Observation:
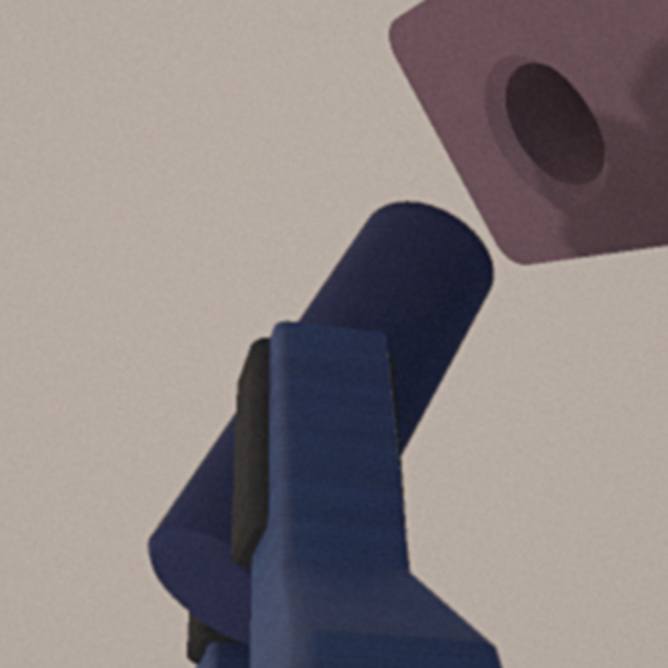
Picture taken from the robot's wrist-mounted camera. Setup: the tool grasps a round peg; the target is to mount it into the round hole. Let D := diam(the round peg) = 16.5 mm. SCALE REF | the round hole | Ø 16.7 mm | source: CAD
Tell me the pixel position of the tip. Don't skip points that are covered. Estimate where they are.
(429,253)
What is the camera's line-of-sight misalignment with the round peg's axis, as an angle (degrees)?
47
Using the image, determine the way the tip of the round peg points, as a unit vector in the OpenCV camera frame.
[0.46, -0.65, 0.60]
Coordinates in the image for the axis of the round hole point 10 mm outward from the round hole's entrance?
(482,171)
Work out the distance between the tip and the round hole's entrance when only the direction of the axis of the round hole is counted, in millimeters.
21.4
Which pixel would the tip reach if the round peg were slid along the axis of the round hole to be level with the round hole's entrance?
(561,166)
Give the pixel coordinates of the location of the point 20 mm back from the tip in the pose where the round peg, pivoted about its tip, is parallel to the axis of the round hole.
(292,343)
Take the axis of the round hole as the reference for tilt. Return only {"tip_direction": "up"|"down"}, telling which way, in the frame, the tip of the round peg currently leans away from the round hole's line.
{"tip_direction": "up"}
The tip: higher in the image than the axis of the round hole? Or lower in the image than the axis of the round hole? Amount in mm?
4.7 mm lower
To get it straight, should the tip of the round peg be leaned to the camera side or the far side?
Lean it 20° to the camera side.
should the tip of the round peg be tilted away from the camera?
no
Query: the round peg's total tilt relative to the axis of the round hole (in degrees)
27
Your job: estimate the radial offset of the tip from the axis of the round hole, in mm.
4.8
